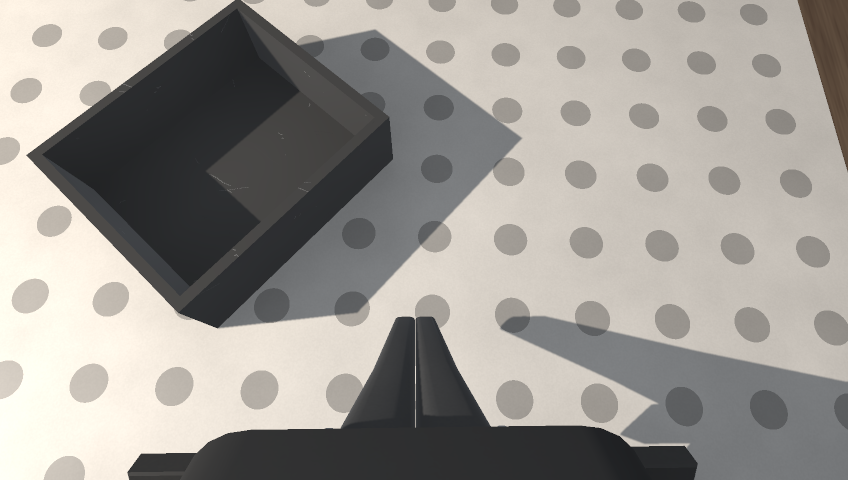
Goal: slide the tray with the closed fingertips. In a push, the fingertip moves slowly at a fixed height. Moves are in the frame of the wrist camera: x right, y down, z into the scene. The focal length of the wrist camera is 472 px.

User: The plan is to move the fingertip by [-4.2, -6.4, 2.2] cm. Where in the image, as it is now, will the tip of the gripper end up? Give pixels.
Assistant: [310, 150]

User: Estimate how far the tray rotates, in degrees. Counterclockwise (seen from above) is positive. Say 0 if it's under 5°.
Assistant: 13

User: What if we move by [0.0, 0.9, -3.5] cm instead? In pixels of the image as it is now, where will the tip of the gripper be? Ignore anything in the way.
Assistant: [412, 376]

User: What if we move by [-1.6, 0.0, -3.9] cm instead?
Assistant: [352, 348]

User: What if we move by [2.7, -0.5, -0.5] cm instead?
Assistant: [495, 309]

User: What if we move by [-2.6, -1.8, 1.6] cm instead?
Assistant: [346, 268]

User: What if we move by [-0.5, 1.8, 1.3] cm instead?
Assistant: [402, 363]

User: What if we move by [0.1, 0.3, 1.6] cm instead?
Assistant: [419, 322]
